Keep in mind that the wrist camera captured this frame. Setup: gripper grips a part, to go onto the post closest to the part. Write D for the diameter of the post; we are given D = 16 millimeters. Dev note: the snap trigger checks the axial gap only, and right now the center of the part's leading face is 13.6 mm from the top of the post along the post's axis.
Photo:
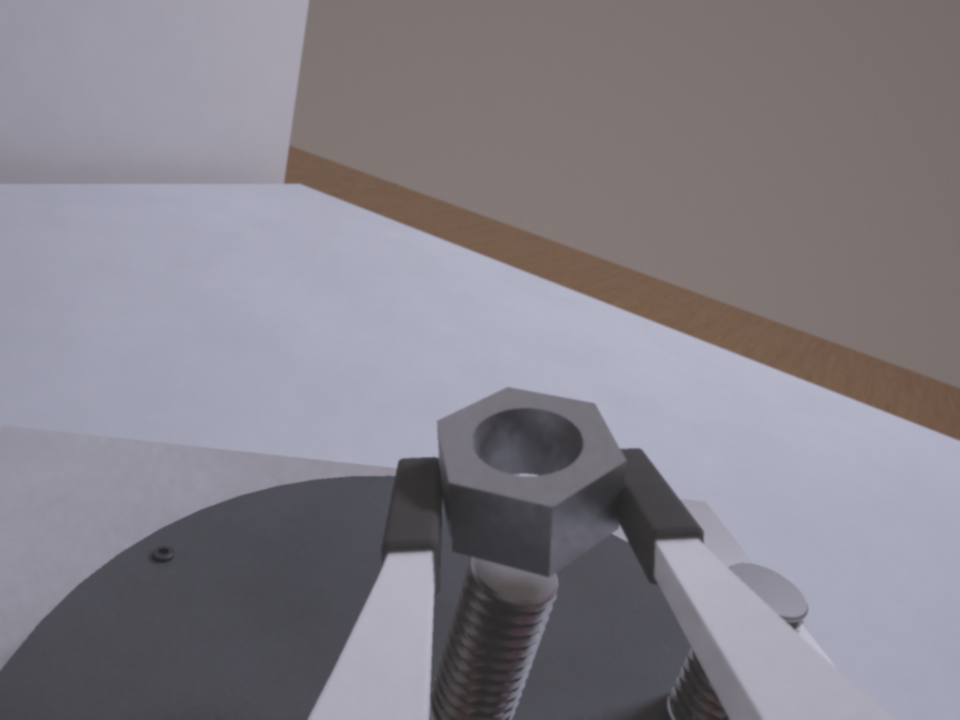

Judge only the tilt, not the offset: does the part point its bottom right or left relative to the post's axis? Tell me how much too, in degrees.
Right, 12°
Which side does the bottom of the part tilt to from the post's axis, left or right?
Right
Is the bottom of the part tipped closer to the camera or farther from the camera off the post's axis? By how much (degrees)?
Farther, 12°
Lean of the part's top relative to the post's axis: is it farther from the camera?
No
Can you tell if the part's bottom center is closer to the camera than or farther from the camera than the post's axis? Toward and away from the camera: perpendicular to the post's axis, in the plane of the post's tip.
Closer
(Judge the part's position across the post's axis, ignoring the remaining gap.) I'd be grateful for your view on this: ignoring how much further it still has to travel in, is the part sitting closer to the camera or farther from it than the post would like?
closer
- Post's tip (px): (515, 569)
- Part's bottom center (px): (525, 508)
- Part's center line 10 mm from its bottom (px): (527, 458)
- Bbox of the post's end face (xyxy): [473, 542, 556, 600]
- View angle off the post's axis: 54°
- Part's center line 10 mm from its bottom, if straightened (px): (542, 454)
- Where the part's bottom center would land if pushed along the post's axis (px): (504, 575)
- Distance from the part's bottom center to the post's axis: 2.8 mm
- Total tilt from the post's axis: 17°
